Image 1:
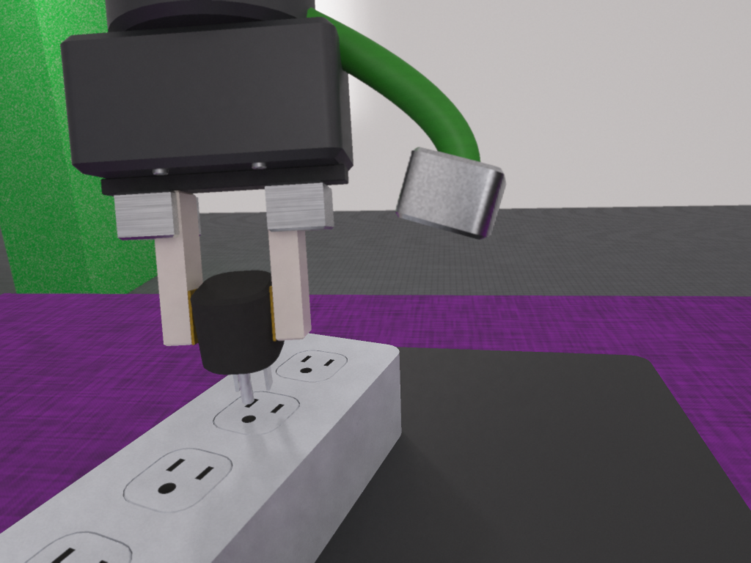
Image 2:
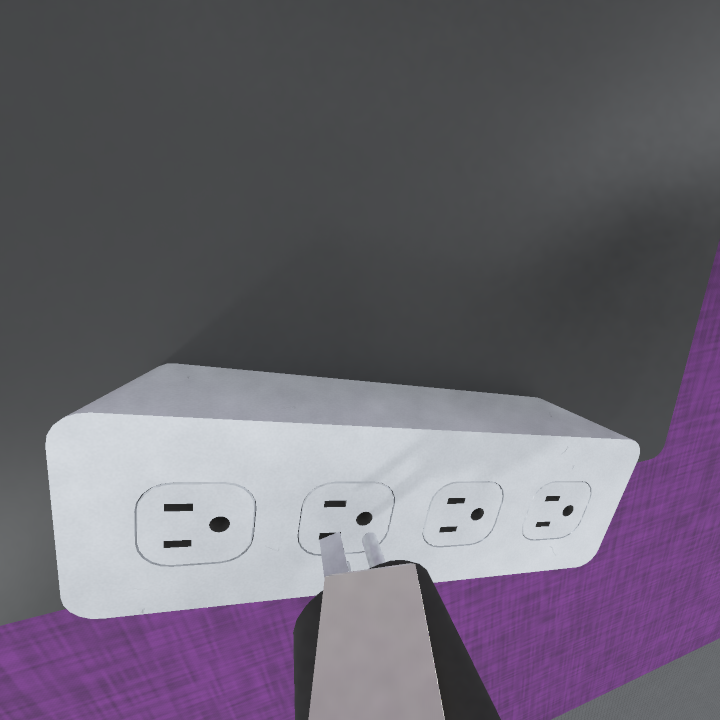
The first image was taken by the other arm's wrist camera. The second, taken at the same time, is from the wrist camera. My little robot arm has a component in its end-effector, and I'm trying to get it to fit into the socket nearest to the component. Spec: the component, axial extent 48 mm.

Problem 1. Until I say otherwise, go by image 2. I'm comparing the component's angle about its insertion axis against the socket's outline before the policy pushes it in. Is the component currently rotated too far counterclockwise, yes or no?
Yes.

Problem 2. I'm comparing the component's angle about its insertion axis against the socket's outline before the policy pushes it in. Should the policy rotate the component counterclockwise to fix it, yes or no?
No.

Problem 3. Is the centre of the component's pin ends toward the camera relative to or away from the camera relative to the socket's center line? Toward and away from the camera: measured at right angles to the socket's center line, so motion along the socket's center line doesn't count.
Away

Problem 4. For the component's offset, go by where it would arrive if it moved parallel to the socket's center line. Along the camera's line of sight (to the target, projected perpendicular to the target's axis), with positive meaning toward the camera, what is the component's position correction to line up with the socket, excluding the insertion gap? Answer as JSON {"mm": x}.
{"mm": 1.7}

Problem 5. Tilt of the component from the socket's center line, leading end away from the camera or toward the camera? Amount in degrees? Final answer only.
Toward, 1°

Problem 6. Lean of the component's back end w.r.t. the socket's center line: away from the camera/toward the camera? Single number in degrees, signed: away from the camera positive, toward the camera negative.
1

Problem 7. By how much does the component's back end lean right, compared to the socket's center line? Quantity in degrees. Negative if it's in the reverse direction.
2

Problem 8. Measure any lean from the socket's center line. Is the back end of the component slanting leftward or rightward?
It slants rightward.
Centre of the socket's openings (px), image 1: (257, 411)
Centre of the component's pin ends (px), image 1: (251, 394)
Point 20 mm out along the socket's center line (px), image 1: (252, 367)
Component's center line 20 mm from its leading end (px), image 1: (244, 349)
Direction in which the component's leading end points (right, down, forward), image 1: [0.06, 0.94, 0.34]
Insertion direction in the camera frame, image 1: [0.04, 0.95, 0.30]
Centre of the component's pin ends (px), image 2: (350, 544)
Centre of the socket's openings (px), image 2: (347, 519)
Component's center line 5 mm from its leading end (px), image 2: (354, 560)
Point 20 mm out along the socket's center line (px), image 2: (360, 580)
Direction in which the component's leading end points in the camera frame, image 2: [-0.26, -0.26, 0.93]
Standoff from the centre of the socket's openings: 7.8 mm
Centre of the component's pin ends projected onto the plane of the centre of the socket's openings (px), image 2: (346, 523)
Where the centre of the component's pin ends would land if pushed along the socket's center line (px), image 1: (253, 410)

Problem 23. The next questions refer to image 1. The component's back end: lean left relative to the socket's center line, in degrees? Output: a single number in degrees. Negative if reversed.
2
